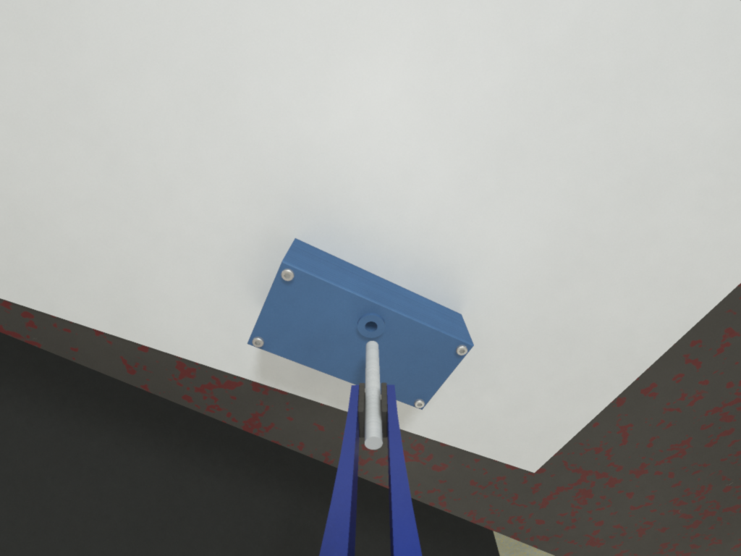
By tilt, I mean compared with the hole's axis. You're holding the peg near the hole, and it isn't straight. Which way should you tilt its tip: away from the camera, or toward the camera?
toward
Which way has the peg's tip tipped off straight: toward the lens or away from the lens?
Away from the lens, by 4°.
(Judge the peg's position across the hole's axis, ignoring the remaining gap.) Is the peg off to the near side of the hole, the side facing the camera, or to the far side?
far
